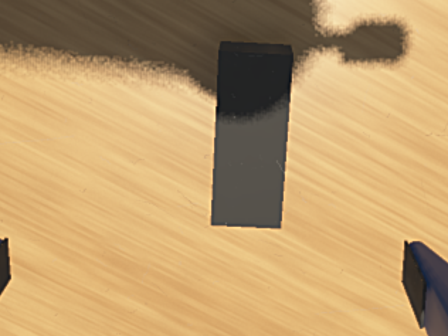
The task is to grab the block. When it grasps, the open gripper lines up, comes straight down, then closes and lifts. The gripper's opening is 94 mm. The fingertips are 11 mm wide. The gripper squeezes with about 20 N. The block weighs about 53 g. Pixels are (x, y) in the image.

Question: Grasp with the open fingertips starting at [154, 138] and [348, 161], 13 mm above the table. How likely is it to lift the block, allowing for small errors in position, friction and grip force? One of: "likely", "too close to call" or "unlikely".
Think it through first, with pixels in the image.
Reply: Way in: clear.
The fingers overlap it by 7 mm from their tips.
Width at the pads: 34 mm
Once gripped, the pads press on it head-on.
Weight: about 53 g
Center of mass: [250, 134], 7 mm horizontally from the middle of where it's gripped
The pads can hold that.
Answer: likely
